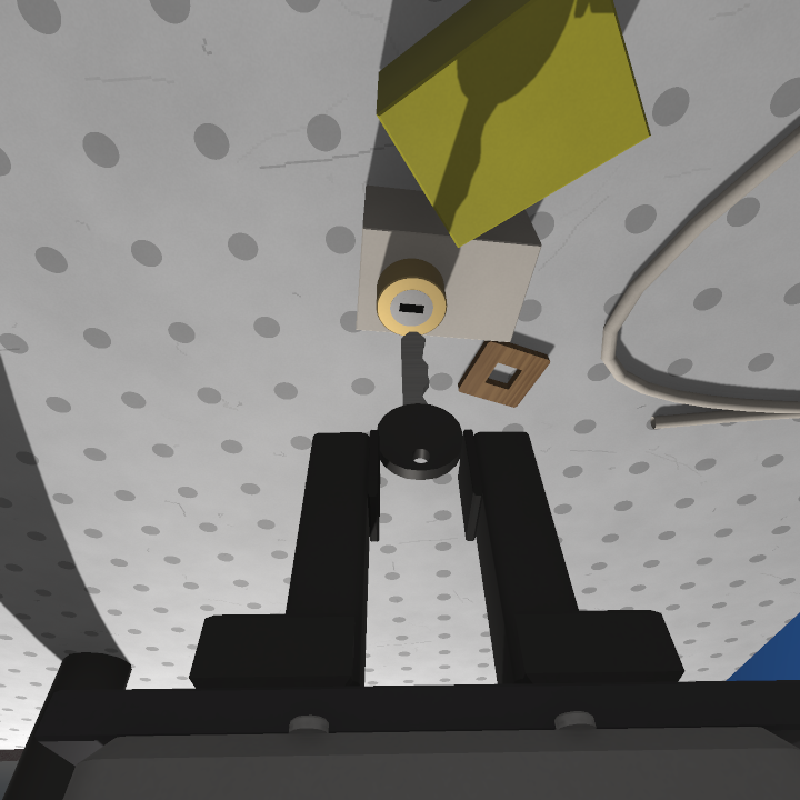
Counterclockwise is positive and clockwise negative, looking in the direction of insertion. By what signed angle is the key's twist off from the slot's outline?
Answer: +6°
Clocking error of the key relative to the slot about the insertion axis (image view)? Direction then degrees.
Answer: CCW 6 deg
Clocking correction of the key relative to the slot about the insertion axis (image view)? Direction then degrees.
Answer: CW 6 deg
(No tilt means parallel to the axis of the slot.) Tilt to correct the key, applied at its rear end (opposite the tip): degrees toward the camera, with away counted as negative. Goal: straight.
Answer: 2°
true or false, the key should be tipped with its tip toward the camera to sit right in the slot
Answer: false
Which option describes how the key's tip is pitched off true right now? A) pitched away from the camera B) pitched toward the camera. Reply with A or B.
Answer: B
